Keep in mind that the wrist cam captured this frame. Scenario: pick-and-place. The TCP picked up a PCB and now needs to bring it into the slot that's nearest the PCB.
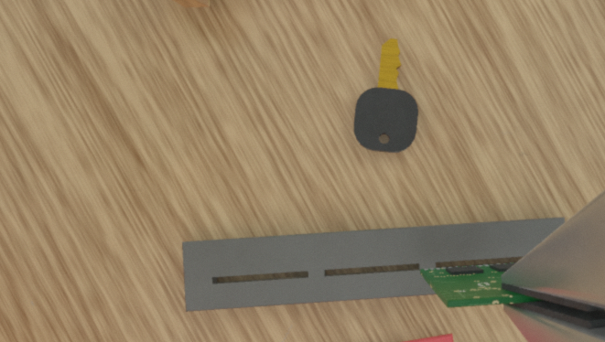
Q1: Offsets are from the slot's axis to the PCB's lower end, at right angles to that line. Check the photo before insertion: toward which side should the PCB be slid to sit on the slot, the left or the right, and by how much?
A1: The right, 7.7 mm
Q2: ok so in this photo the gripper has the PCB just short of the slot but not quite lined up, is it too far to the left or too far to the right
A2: too far to the left
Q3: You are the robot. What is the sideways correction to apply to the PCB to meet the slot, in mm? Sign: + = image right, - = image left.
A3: +7.7 mm
